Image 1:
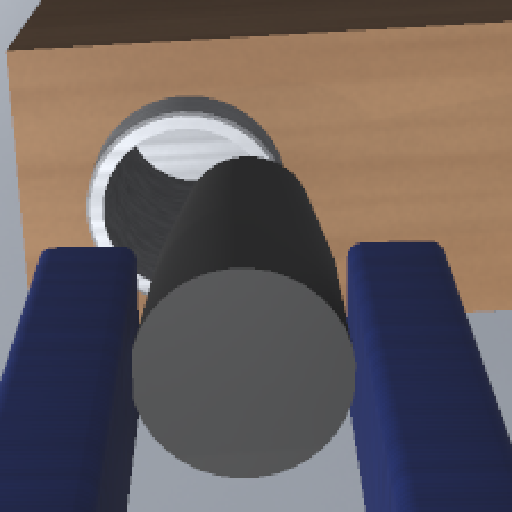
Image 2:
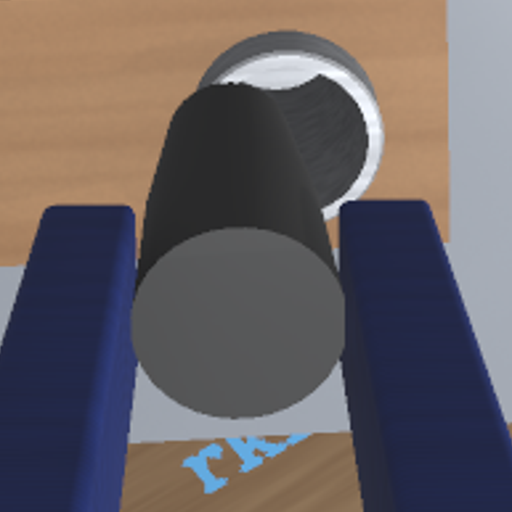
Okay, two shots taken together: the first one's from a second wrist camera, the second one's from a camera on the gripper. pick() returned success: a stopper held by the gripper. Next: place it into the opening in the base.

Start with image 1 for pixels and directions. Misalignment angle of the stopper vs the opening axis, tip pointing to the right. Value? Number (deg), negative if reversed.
+1

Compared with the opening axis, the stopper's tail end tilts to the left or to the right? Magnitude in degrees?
1° left

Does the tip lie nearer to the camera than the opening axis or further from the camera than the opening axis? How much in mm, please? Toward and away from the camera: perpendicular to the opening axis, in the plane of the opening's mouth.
0 mm

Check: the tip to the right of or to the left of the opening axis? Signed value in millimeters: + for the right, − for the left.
+7

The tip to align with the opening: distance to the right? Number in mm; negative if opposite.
-7

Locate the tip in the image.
(248, 216)

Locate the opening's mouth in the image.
(187, 210)

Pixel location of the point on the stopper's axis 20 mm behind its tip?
(246, 284)

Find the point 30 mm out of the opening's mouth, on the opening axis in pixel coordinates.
(178, 317)

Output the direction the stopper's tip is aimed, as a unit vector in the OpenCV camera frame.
[0.01, -0.21, 0.98]

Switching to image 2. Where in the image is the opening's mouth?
(287, 143)

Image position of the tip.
(228, 139)

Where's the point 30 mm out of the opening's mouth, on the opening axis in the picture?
(299, 273)

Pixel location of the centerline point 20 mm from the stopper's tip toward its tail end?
(233, 219)

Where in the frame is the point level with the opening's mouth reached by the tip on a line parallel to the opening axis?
(228, 138)

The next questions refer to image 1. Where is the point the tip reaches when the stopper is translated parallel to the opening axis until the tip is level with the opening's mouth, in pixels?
(248, 215)

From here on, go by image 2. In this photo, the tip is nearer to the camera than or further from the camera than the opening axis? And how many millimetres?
1 mm nearer

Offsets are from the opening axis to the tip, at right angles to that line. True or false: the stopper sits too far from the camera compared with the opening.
False
